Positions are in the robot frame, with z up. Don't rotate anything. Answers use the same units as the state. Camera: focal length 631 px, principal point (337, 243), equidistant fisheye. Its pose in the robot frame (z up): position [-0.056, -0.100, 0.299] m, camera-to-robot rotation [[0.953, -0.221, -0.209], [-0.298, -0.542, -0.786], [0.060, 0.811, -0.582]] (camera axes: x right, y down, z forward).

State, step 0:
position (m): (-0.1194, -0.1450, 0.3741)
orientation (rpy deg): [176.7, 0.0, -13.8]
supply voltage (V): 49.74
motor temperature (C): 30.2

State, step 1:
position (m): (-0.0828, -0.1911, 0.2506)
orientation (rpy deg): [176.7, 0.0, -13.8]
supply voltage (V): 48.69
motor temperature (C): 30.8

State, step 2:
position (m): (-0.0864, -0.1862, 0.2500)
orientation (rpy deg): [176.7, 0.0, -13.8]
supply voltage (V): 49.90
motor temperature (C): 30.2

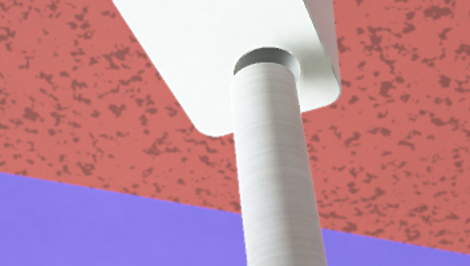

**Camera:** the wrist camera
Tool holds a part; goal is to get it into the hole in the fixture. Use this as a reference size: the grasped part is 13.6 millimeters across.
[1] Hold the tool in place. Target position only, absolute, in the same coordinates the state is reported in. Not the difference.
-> (-0.0864, -0.1862, 0.2500)

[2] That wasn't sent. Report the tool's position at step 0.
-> (-0.1194, -0.1450, 0.3741)

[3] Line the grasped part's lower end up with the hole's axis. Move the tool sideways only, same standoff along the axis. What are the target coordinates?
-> (-0.0866, -0.1899, 0.2500)
